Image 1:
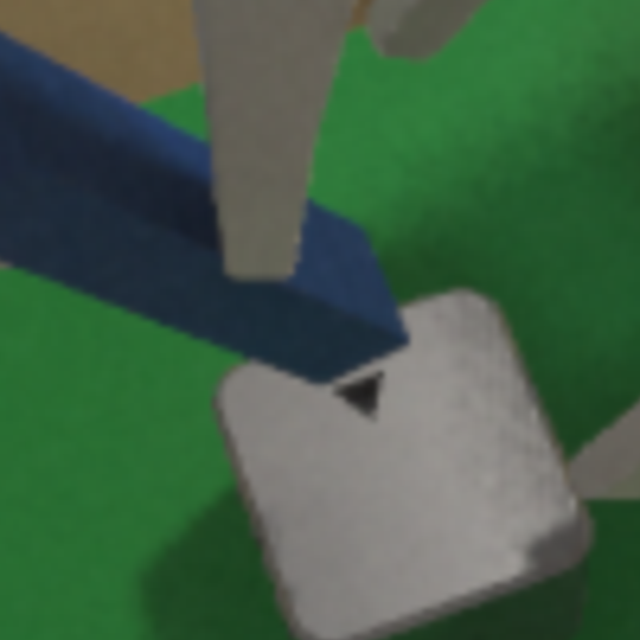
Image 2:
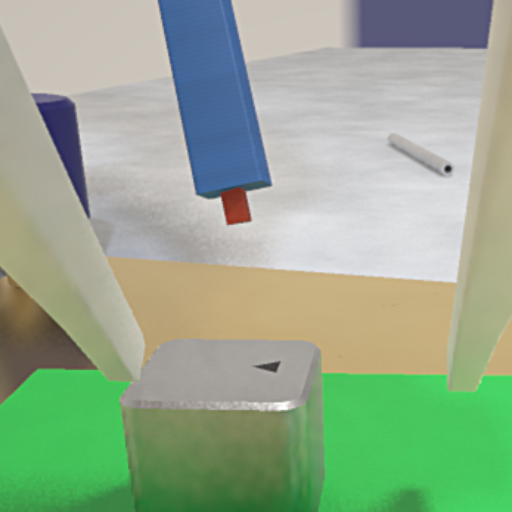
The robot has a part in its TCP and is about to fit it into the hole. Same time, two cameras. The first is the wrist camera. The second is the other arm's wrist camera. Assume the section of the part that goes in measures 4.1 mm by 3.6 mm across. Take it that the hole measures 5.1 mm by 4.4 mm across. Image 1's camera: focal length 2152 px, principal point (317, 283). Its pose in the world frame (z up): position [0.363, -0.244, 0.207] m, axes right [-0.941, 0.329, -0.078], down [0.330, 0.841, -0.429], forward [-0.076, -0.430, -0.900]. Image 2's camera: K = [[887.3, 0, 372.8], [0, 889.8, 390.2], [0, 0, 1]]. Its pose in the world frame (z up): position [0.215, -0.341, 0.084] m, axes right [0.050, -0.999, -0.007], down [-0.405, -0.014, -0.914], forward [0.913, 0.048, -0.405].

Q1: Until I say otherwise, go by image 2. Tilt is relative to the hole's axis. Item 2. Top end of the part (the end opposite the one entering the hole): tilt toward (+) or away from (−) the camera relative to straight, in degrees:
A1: -19°
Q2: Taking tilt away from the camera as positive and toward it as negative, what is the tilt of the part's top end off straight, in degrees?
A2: +19°
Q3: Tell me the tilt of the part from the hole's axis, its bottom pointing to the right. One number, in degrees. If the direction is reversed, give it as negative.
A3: 8
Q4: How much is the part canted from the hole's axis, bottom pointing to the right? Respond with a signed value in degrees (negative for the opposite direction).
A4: 8
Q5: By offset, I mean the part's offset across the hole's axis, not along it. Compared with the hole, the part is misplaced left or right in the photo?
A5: Left
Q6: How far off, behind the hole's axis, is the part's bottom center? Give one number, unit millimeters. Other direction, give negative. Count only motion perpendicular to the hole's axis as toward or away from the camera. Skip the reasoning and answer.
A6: 0.7
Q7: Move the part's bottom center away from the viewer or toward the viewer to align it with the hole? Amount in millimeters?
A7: 0.7 mm toward
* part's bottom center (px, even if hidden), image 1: (355, 313)
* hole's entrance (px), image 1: (362, 394)
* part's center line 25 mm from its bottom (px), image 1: (259, 268)
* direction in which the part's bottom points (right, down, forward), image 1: [0.28, 0.14, 0.95]
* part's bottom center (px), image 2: (241, 222)
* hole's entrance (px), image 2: (269, 366)
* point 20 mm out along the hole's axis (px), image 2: (262, 245)
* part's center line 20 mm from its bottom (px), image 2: (213, 89)
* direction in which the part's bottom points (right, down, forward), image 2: [0.19, 0.98, 0.10]
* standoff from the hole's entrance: 23.6 mm
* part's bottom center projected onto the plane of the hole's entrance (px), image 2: (251, 366)
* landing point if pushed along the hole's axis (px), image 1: (372, 424)
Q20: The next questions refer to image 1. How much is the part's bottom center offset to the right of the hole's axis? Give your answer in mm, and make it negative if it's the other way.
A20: 0.4
